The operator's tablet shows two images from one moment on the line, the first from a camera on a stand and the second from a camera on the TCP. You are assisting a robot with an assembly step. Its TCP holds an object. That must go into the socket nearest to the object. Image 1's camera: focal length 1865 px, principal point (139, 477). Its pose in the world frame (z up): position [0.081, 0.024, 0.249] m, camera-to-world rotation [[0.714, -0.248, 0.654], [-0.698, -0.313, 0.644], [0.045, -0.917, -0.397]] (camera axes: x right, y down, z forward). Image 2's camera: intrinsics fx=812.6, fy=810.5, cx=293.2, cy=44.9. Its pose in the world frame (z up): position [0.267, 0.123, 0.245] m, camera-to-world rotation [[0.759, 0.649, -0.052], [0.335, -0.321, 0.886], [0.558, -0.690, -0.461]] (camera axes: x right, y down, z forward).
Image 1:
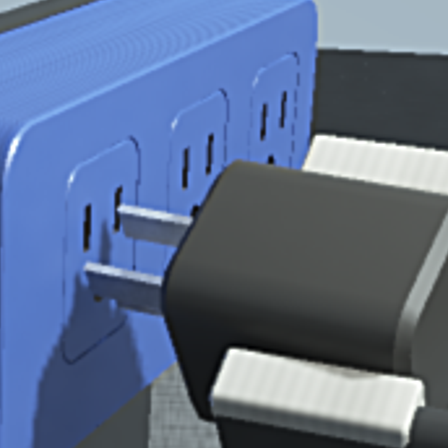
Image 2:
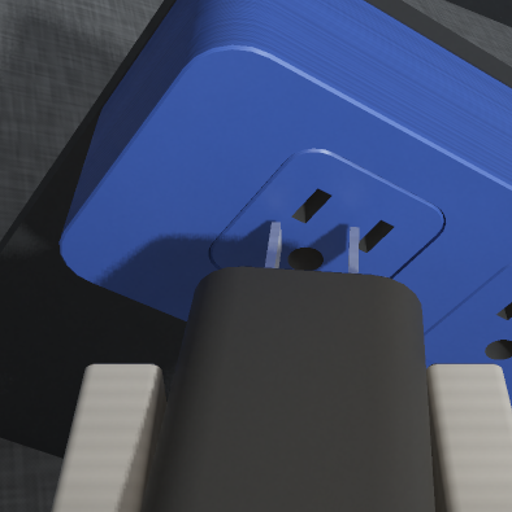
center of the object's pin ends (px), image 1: (112, 270)
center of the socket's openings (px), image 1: (101, 249)
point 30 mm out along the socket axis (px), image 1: (276, 277)
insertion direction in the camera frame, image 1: [-0.93, -0.19, 0.32]
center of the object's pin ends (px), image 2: (314, 259)
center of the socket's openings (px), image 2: (325, 239)
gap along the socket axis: 2.0 mm
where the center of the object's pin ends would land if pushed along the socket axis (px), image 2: (314, 250)
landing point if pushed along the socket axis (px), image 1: (100, 268)
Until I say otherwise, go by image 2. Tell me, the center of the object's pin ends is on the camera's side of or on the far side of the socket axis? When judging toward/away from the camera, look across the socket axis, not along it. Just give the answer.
far side
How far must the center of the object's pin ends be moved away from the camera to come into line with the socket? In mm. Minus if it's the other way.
-2.6
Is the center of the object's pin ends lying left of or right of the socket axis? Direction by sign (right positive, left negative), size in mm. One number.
-1.9
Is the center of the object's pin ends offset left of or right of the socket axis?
left
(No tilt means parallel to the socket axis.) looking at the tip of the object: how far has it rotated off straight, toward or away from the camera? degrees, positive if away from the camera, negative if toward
+3°
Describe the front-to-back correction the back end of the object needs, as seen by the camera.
Leaning away from the camera
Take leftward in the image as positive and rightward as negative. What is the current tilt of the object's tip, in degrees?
-5°
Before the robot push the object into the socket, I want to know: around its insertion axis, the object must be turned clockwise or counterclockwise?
Clockwise
